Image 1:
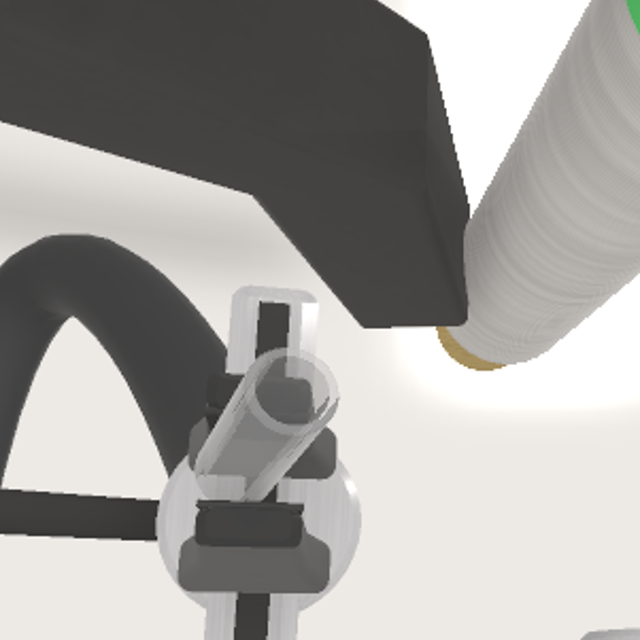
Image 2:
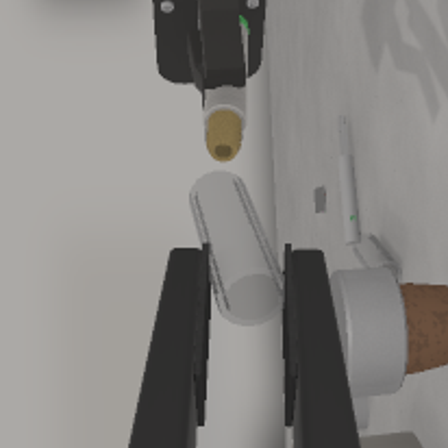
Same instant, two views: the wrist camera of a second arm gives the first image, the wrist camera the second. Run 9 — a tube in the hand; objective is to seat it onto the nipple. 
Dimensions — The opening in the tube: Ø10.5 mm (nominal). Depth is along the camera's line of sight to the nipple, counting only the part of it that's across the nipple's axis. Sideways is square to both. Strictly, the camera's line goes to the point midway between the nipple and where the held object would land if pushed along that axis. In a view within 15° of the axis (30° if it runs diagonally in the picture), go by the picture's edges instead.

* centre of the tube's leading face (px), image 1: [292, 390]
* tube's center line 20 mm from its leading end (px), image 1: [260, 435]
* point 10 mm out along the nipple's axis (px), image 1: [461, 351]
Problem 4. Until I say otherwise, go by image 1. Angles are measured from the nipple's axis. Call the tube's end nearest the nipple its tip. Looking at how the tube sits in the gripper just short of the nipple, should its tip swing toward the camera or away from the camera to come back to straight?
Its tip should swing 15.6° toward the camera.
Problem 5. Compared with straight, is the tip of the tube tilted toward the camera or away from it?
The tip is tilted 15.6° away from the camera.
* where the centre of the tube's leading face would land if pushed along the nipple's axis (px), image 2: [223, 96]
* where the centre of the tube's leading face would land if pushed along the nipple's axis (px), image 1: [301, 320]
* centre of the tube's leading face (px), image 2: [217, 196]
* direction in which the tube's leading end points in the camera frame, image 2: [-0.20, -0.33, 0.92]
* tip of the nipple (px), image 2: [223, 151]
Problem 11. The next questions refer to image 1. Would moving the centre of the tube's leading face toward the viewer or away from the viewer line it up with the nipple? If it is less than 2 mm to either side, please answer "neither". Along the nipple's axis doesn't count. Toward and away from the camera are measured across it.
away
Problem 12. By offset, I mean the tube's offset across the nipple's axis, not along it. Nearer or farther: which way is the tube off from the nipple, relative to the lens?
Nearer
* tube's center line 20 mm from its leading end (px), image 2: [234, 243]
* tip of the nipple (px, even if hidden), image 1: [477, 331]
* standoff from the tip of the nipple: 40 mm
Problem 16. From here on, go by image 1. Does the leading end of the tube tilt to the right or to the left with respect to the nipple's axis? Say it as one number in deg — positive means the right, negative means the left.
7.1
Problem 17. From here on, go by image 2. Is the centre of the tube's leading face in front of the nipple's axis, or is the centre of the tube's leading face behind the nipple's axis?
in front
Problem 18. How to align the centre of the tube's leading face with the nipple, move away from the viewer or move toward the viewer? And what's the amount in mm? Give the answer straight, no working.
away, 19 mm
